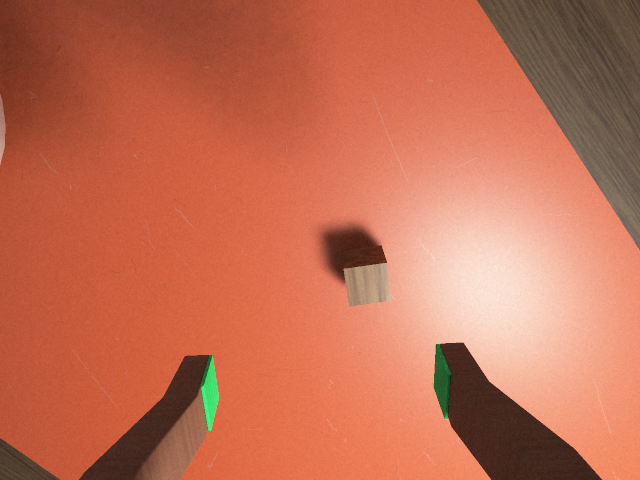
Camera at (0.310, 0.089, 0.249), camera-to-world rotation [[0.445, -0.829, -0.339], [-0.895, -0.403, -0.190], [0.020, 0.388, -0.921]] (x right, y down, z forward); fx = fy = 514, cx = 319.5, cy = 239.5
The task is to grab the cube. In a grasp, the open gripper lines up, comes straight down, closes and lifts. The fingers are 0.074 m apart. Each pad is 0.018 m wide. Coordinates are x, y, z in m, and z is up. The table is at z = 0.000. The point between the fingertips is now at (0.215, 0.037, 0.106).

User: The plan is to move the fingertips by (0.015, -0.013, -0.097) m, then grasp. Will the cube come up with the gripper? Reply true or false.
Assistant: false

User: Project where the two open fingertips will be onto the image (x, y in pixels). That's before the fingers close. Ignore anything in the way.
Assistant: (282, 241) and (428, 234)
